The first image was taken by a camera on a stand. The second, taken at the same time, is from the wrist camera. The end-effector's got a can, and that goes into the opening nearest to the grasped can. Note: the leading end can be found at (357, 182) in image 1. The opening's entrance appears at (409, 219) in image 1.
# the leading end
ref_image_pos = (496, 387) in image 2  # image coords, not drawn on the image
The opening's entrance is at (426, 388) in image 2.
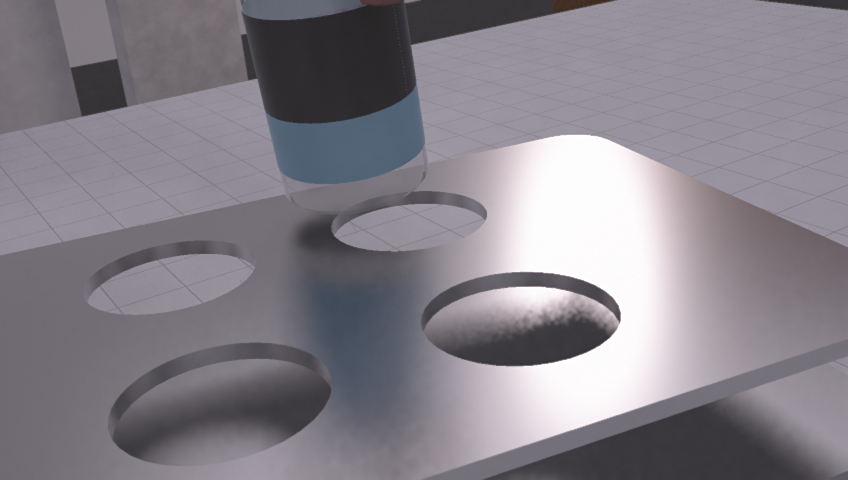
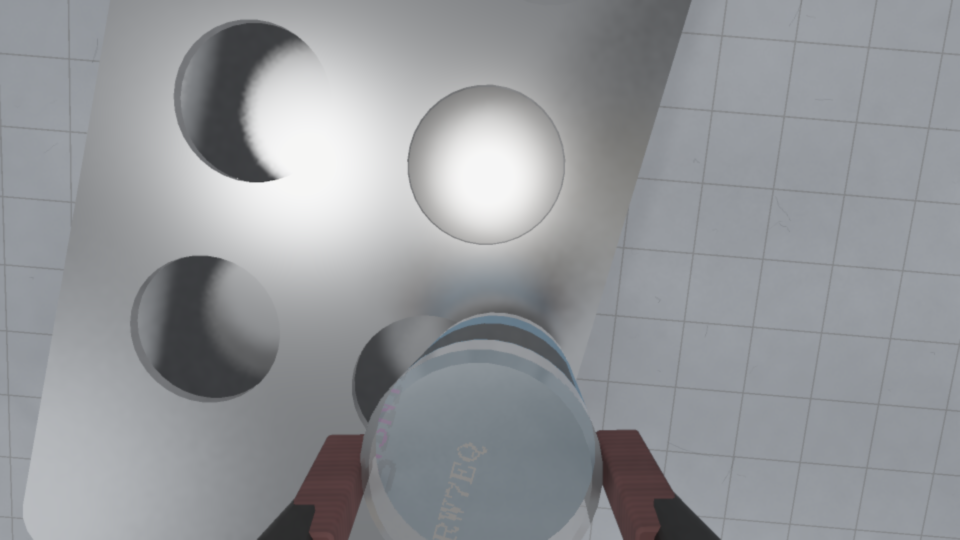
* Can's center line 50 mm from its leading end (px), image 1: (325, 13)
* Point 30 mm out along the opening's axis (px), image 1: (398, 114)
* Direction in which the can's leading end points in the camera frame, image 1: [0.14, 0.86, 0.49]
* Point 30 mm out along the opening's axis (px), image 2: (414, 428)
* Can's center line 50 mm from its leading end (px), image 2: (485, 441)
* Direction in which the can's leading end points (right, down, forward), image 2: [0.08, -0.04, 1.00]
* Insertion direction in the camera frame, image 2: [0.02, -0.15, 0.99]
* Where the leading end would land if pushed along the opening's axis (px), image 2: (496, 379)
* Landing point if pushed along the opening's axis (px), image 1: (360, 204)
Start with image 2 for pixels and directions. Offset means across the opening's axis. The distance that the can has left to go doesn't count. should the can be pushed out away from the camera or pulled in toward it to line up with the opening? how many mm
pushed out away from the camera, 5 mm
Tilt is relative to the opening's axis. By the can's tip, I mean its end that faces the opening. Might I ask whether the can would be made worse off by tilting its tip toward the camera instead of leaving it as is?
No
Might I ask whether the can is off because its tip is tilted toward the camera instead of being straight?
No
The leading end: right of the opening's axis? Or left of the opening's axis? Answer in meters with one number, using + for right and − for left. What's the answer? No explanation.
+0.020
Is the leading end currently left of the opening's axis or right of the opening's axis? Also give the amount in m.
Right, 0.020 m
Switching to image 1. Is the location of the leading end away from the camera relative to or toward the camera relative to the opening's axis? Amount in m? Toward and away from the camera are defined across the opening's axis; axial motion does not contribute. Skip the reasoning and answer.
Away, 0.015 m
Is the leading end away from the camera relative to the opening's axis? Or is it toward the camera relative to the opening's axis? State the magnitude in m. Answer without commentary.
Away, 0.015 m
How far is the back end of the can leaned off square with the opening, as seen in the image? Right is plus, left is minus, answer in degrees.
-4°
